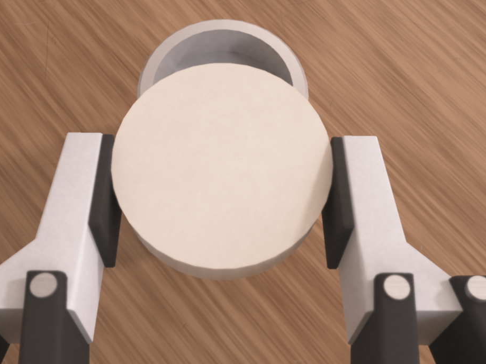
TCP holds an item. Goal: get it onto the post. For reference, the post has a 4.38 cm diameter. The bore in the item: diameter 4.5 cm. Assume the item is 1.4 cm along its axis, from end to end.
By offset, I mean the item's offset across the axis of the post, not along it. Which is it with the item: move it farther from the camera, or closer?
Move it farther from the camera, 24.6 mm.
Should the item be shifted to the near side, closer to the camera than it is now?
No
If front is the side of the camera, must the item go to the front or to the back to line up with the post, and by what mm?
To the back, 24.6 mm.
